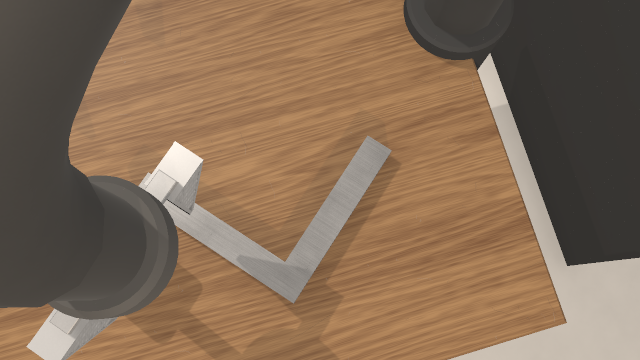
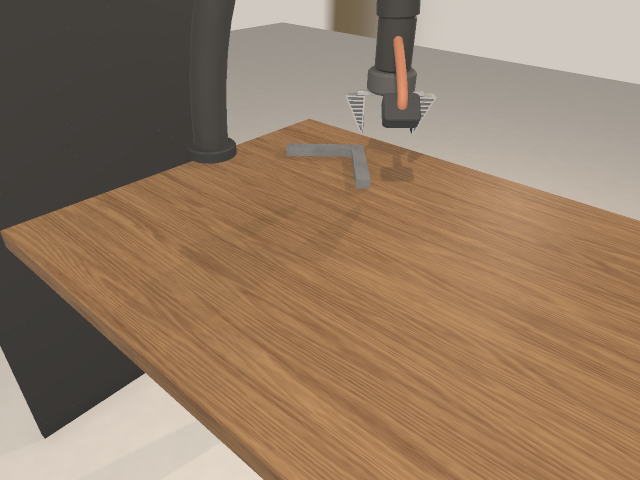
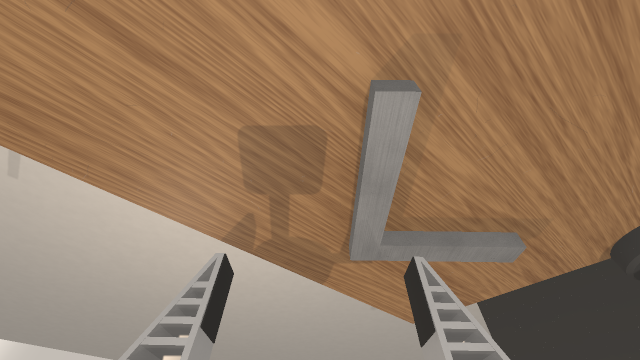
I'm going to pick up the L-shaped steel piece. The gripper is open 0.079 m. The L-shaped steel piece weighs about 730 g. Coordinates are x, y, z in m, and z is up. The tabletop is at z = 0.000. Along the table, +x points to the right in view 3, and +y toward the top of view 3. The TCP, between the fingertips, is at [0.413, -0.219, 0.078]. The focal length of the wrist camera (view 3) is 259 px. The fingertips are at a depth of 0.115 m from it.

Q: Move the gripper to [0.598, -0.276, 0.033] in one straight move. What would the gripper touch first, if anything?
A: Nothing
